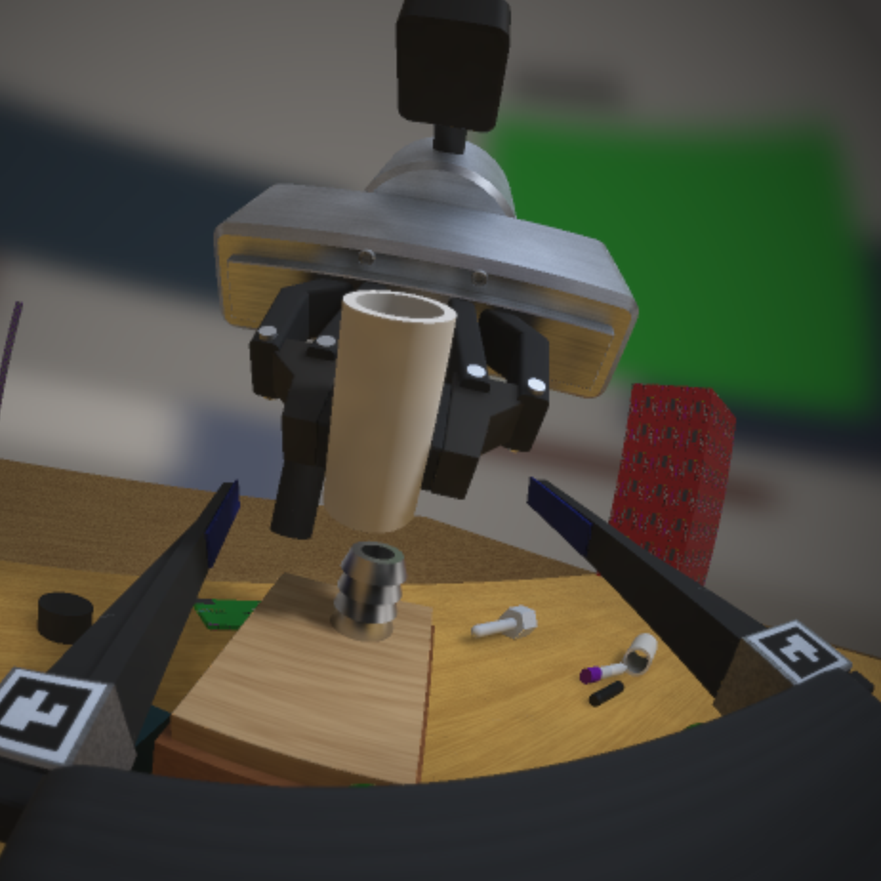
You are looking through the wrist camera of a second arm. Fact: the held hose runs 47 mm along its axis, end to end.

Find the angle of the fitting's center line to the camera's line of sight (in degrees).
67.2°
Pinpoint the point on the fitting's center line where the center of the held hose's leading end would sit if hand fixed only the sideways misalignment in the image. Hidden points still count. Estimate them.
(388, 504)
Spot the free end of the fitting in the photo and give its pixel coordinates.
(378, 552)
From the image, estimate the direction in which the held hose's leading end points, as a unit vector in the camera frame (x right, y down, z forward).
[-0.08, 0.85, 0.51]
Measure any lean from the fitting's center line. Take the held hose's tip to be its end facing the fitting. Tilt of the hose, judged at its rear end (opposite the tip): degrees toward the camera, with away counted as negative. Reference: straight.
19.8°
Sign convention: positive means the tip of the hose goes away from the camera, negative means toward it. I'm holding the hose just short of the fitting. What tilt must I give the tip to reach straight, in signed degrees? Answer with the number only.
-19.8
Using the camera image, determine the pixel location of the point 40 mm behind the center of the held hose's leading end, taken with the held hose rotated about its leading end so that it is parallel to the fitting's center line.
(401, 329)
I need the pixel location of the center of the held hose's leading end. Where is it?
(369, 503)
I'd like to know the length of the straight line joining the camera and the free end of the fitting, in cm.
12.1 cm
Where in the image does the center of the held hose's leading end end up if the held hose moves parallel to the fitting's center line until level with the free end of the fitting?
(359, 550)
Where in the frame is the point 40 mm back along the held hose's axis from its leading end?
(395, 337)
